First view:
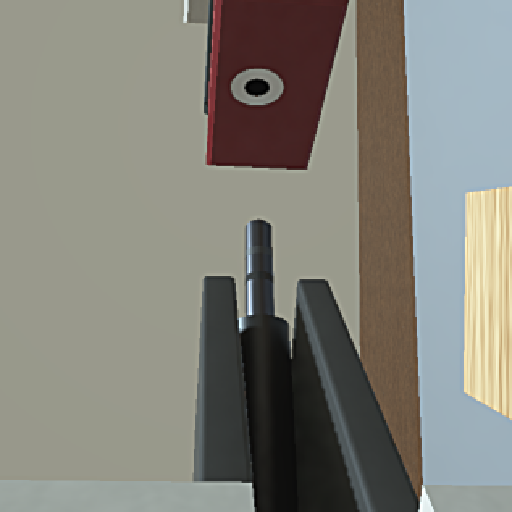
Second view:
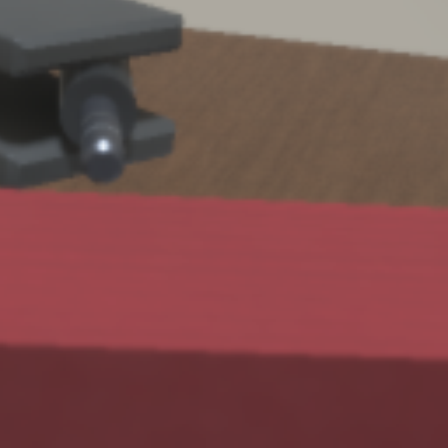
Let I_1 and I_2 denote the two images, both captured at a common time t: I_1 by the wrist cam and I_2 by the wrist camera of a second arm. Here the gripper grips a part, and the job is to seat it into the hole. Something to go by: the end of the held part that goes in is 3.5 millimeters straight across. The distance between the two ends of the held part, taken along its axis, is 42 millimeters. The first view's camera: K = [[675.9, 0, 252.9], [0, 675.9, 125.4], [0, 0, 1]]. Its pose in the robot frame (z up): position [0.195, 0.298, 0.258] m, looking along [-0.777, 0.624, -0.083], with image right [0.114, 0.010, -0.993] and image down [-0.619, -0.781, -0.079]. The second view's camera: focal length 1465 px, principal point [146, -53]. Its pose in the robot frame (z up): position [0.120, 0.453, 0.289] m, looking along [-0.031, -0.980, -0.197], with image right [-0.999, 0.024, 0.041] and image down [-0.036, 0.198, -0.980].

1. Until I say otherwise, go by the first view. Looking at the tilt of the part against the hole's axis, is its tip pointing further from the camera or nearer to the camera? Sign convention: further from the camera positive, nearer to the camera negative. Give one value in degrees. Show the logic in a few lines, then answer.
If it were straight, the part would be seen about 58° from end-on
It's seen about 58° from end-on
Its tail end leans 58 - 58 = 0°
So: 0

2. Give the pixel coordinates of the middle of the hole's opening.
[257, 87]

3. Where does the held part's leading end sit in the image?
[258, 224]

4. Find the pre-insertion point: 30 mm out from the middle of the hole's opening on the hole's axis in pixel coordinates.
[260, 261]

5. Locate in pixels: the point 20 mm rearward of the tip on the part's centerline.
[260, 378]

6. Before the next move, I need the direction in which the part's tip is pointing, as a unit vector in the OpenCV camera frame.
[-0.01, -0.76, 0.65]

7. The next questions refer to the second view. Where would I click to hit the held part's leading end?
[103, 165]

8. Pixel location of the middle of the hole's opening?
[116, 298]

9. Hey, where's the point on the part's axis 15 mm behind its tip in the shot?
[98, 109]

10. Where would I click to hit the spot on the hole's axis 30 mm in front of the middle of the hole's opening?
[101, 145]

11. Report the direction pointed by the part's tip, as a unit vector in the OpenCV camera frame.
[0.06, 0.18, -0.98]

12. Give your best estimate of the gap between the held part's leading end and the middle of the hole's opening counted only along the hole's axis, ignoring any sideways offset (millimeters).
24.6

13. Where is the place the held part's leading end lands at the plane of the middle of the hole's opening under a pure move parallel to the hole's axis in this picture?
[116, 296]

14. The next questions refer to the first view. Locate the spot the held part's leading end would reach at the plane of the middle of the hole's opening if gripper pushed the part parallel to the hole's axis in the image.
[256, 87]
